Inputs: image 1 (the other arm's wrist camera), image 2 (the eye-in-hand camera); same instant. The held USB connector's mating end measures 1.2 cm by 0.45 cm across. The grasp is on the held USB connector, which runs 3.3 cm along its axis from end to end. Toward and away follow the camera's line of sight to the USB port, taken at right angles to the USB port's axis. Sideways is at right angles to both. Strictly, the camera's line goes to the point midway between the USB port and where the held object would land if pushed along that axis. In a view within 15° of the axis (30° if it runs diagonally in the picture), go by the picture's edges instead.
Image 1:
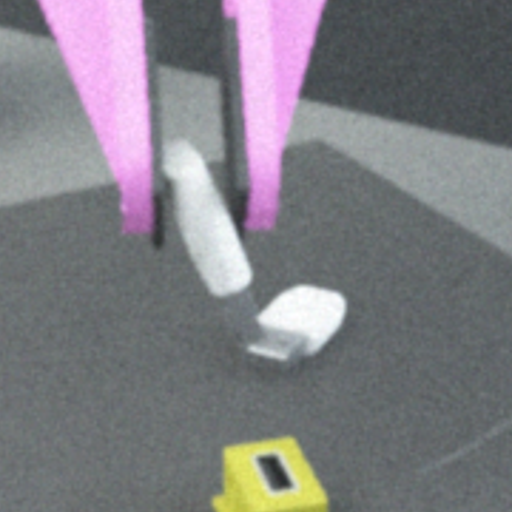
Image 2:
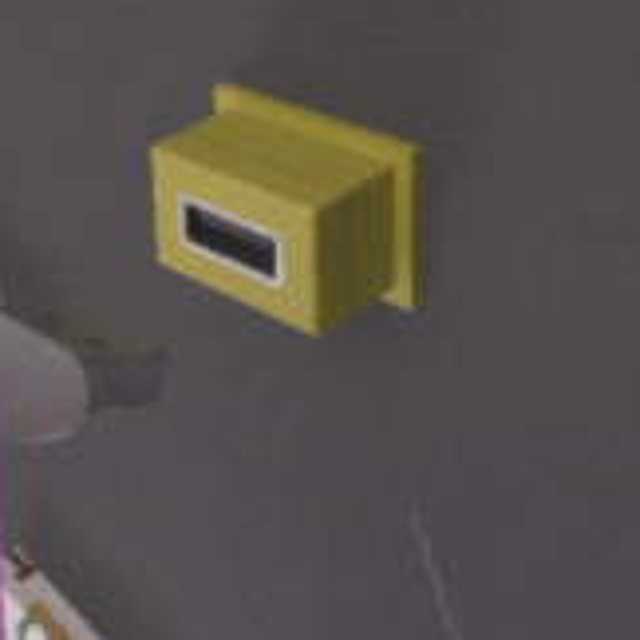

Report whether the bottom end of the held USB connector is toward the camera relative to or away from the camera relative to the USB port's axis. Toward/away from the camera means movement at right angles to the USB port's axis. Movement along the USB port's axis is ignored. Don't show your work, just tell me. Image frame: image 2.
Toward
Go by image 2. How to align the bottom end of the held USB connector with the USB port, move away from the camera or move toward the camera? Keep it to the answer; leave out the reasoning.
Away
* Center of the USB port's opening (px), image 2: (229, 239)
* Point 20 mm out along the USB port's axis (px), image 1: (277, 378)
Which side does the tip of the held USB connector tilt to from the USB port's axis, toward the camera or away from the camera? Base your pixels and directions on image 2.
Away
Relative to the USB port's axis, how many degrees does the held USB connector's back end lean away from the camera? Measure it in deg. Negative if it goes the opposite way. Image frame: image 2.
-14.4
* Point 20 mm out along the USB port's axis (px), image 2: (89, 319)
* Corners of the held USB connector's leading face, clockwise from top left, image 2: (69, 300), (170, 351), (160, 402), (60, 349)
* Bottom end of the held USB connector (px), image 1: (246, 329)
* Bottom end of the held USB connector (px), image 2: (113, 350)
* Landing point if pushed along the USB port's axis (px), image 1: (246, 450)
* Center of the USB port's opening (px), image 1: (274, 472)
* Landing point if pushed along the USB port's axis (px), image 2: (296, 240)
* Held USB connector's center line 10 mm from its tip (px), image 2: (33, 362)
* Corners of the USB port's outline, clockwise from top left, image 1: (253, 456), (277, 452), (296, 489), (271, 493)
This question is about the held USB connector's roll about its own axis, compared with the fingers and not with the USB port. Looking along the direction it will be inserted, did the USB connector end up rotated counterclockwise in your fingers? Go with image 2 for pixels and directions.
Yes
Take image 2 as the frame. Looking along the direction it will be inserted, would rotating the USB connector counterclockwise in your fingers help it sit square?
No
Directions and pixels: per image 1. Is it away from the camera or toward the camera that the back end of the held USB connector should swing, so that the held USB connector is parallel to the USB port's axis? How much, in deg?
5.0 deg away
